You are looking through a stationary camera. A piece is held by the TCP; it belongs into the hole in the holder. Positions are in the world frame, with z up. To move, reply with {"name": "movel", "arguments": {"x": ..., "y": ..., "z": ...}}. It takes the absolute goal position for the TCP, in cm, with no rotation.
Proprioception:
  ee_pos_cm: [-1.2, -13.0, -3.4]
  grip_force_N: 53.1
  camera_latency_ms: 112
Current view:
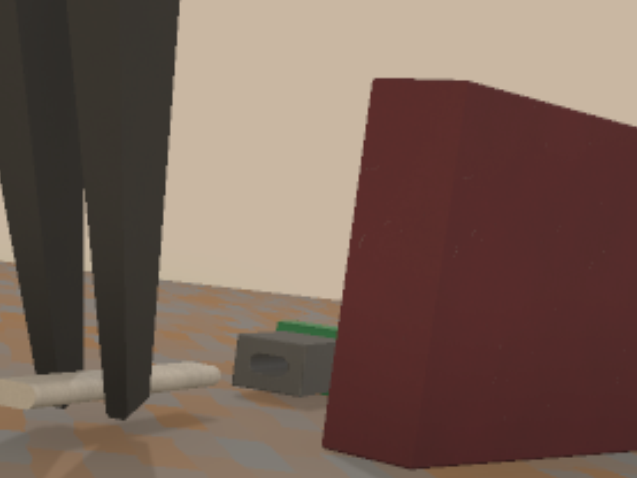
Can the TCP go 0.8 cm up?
{"name": "movel", "arguments": {"x": -1.2, "y": -13.0, "z": -2.6}}
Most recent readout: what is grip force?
53.1 N
